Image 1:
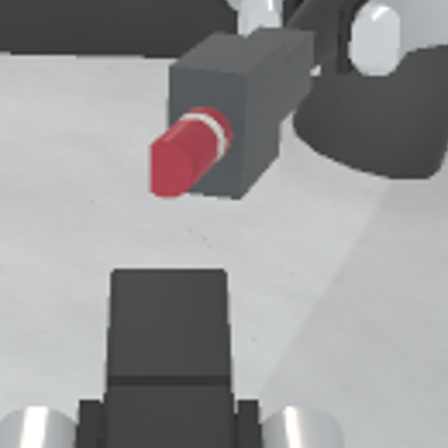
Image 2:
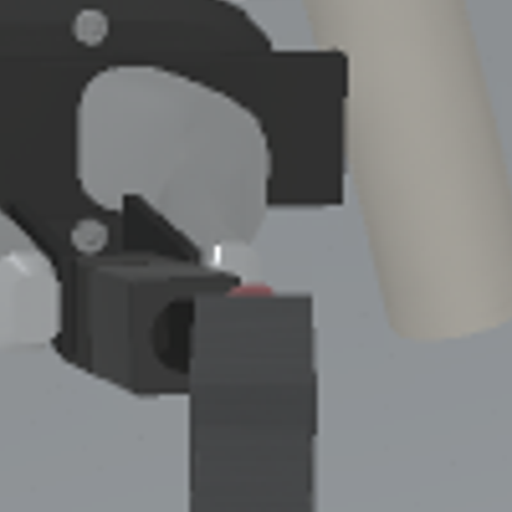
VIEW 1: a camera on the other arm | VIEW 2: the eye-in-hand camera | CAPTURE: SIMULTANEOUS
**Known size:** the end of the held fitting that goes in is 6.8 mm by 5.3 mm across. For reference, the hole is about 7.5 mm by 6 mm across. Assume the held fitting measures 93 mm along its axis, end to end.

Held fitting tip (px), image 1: [165, 170]
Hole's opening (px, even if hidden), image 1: [168, 313]
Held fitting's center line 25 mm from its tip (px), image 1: [222, 116]
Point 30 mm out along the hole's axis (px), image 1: [168, 163]
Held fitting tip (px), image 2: [253, 317]
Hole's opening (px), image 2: [187, 335]
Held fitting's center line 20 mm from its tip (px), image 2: [252, 397]
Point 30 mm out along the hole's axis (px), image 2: [276, 368]
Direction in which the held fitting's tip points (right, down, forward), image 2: [-0.02, -0.36, 0.93]
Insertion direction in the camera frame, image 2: [-0.31, -0.11, 0.95]
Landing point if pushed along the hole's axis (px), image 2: [189, 297]
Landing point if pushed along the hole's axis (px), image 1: [165, 283]
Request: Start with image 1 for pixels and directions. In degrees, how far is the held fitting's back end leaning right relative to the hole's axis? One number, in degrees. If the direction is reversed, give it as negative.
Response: +17
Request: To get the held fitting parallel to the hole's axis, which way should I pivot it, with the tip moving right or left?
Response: Right
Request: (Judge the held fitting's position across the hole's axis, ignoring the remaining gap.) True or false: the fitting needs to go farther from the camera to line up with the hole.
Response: True
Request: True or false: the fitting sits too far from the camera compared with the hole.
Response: False
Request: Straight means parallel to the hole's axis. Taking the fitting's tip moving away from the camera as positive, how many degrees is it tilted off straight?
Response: -14°
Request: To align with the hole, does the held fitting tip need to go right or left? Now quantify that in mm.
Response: 0 mm
